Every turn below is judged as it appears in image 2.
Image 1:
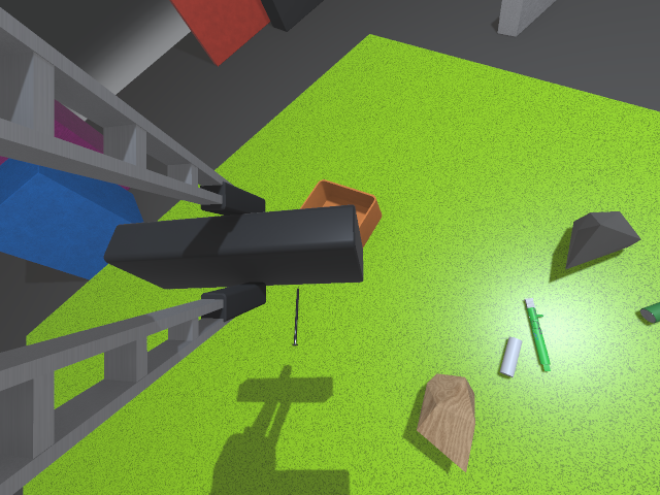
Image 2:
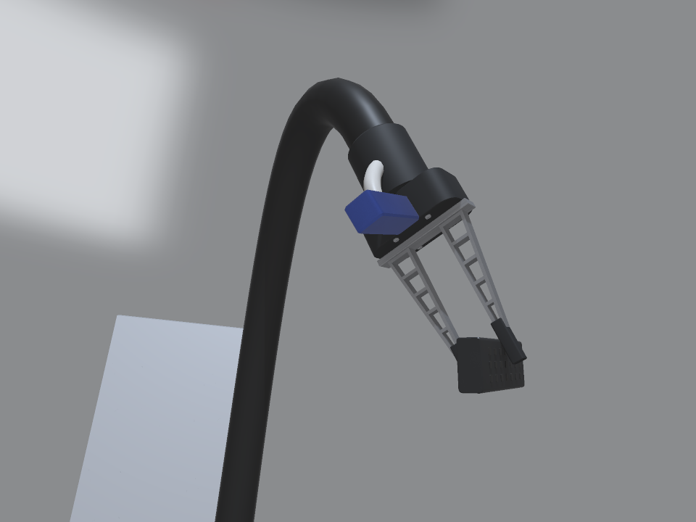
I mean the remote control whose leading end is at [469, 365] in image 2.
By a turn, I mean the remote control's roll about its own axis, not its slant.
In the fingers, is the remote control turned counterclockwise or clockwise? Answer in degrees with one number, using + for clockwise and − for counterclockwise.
26
